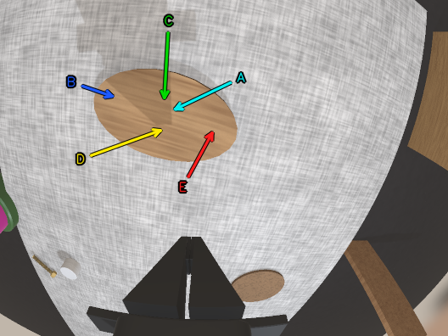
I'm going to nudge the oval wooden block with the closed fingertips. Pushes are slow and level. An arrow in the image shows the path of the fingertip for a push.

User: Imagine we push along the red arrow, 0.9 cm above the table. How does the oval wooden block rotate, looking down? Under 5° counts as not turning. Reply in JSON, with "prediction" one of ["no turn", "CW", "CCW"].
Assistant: {"prediction": "CCW"}
